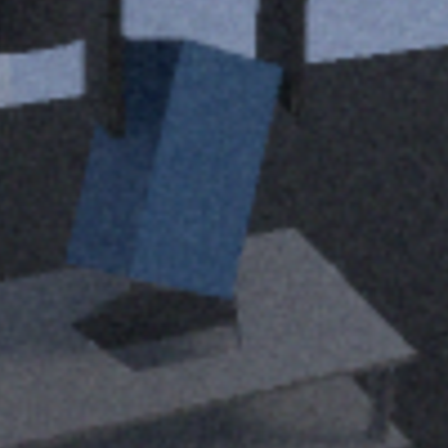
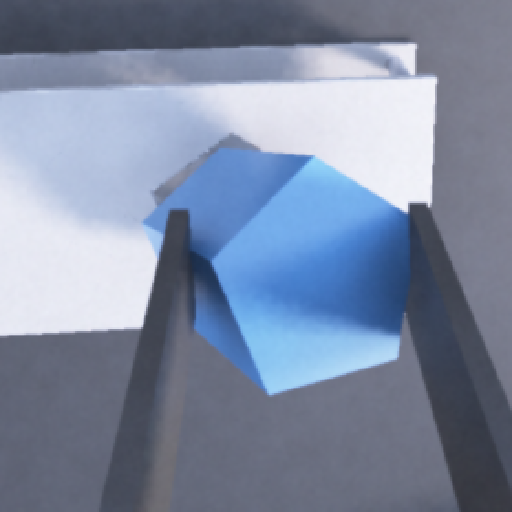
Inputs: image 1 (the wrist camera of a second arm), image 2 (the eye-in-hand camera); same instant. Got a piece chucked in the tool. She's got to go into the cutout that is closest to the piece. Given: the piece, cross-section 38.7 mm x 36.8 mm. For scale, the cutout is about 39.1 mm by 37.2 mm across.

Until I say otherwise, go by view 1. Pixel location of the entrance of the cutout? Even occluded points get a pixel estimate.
(162, 323)
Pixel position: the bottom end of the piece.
(154, 282)
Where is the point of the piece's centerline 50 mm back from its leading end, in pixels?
(203, 64)
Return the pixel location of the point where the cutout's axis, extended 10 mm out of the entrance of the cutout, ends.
(161, 284)
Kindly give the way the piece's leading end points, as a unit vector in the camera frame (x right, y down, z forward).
[-0.20, 0.98, -0.09]
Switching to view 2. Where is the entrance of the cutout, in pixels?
(236, 211)
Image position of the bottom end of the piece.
(228, 236)
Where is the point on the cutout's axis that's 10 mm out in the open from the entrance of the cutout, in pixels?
(235, 234)
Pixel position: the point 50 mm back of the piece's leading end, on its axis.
(322, 275)
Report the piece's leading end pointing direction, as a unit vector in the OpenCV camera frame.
[-0.43, 0.06, 0.90]
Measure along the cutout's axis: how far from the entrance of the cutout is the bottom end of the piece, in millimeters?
10.7 mm
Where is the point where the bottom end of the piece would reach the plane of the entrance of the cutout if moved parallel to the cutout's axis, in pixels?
(230, 212)
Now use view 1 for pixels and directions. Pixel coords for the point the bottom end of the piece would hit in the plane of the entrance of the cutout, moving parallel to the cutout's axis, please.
(156, 324)
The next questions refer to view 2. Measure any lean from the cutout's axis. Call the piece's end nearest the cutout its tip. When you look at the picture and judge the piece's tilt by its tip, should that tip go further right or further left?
The tip should go further right.
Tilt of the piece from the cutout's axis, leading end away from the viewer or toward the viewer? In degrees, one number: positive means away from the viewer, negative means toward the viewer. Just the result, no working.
26
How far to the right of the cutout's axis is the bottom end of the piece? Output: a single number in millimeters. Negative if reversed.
-1.6
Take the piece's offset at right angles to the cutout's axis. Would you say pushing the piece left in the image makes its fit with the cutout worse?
Yes
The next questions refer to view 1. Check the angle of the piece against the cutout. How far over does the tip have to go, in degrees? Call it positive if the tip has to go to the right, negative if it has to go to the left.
+14°
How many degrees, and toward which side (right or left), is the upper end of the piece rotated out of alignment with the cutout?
14° to the right
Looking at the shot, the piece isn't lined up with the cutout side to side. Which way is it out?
Left
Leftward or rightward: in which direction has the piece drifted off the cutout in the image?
Leftward
